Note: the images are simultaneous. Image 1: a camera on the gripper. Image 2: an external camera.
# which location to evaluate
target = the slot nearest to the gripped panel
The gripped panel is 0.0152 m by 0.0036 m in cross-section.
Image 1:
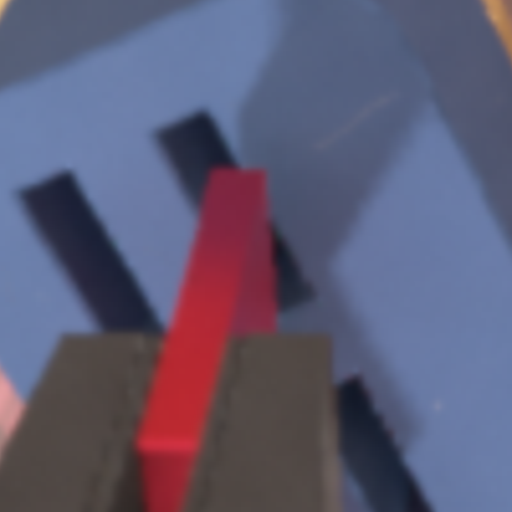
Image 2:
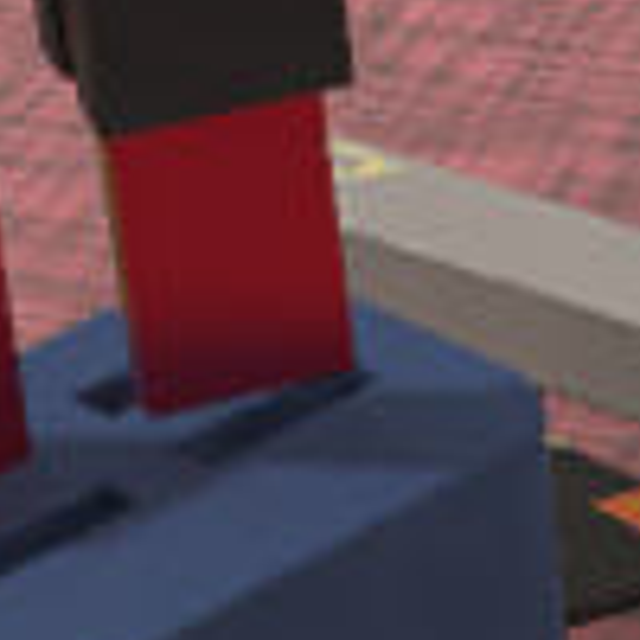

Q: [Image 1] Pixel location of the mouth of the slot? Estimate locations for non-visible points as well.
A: [235, 219]
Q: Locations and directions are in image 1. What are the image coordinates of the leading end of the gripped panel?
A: [247, 269]
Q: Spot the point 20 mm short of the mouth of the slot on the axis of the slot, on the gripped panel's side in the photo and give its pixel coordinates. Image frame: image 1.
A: [197, 353]
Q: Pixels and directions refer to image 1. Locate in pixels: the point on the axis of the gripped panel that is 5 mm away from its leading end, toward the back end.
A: [239, 302]
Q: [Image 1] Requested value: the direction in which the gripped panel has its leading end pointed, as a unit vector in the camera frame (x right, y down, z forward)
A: [-0.01, -0.54, 0.84]
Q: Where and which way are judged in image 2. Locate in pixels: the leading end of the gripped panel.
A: [246, 384]
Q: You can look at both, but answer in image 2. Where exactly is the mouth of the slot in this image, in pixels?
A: [278, 409]
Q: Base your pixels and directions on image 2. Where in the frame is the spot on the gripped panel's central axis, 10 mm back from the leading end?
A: [229, 259]
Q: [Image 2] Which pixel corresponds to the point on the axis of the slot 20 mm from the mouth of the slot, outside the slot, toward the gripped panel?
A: [247, 155]
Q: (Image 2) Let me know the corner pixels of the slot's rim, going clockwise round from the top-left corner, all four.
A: [172, 444], [342, 356], [382, 375], [212, 463]
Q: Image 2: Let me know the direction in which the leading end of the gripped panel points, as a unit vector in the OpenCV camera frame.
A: [0.08, 0.83, 0.55]
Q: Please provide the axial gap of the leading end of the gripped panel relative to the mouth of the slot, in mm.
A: 3.1 mm
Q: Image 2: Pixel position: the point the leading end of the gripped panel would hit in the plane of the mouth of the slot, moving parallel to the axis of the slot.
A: [251, 423]
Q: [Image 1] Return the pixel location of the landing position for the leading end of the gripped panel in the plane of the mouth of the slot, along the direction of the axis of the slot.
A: [252, 249]
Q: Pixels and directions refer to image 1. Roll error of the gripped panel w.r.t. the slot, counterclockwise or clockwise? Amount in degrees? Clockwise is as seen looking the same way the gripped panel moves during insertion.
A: Clockwise, 24°
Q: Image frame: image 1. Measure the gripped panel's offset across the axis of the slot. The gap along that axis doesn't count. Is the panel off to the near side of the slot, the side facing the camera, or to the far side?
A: far
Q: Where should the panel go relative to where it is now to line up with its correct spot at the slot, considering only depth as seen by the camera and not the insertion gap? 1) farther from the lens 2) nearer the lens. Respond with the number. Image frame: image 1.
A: 2
